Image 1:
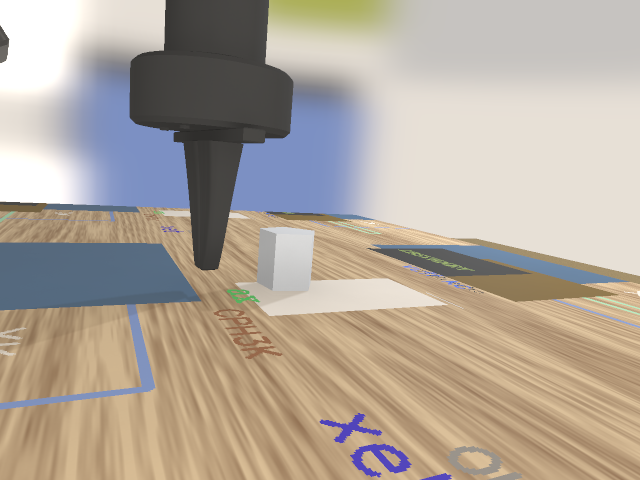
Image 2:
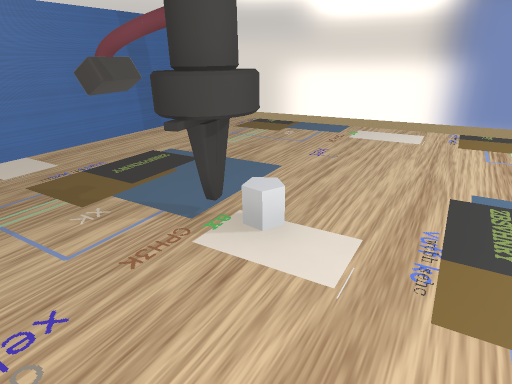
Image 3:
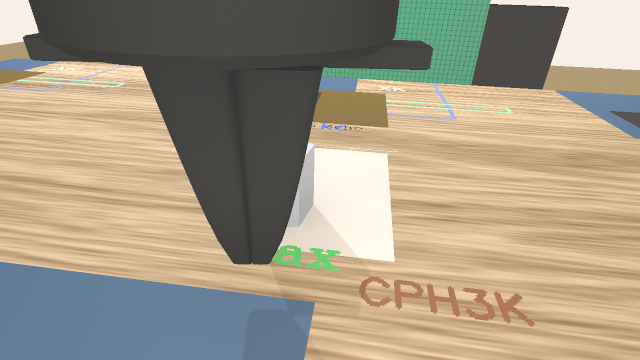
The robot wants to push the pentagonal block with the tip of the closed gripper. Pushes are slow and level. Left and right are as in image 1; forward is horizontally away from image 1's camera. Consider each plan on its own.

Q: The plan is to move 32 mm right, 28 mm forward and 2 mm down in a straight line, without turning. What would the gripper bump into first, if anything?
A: The pentagonal block

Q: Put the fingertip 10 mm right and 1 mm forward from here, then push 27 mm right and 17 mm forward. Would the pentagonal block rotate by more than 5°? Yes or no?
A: No

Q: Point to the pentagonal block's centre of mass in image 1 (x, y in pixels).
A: (287, 258)

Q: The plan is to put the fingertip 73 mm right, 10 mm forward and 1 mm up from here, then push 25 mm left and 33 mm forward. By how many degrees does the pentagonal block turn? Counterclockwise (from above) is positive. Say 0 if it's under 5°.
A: 35

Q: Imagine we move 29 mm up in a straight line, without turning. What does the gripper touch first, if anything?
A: Nothing

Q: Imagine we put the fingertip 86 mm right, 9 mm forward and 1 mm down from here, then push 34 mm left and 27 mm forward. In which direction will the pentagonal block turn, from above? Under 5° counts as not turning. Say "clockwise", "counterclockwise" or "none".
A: counterclockwise

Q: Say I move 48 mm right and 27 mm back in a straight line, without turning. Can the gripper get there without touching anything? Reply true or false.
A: true

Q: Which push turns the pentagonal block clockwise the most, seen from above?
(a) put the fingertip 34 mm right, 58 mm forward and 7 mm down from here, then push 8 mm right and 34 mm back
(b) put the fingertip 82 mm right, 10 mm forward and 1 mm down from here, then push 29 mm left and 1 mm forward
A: (b)

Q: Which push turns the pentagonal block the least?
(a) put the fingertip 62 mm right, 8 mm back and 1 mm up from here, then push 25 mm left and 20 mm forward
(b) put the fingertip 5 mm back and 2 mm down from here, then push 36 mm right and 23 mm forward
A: (b)
